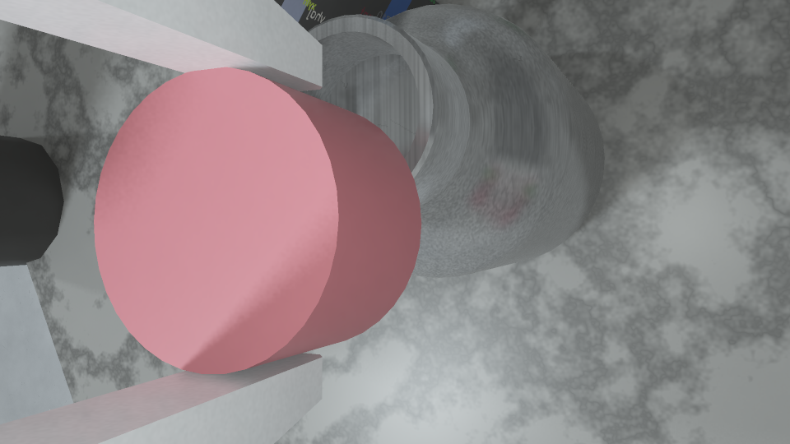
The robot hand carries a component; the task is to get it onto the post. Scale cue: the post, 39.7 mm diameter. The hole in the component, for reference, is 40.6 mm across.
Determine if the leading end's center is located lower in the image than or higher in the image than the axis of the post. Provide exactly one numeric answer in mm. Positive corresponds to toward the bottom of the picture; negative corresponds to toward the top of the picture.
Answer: 22
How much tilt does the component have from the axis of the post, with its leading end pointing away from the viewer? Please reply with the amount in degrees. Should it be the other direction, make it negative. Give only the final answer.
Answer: -0.3
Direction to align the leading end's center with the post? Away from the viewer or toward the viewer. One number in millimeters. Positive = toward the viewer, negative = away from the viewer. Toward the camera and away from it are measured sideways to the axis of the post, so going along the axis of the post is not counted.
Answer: -4
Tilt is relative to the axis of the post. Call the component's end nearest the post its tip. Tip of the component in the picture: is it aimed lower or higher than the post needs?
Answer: lower
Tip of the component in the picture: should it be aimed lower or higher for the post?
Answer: higher
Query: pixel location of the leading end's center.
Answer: (311, 224)
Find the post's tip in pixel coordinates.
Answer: (343, 113)
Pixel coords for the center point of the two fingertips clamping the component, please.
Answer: (293, 222)
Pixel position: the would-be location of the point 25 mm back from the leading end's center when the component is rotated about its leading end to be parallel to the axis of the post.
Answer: (220, 225)
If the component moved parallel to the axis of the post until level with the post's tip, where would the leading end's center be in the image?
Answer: (343, 224)
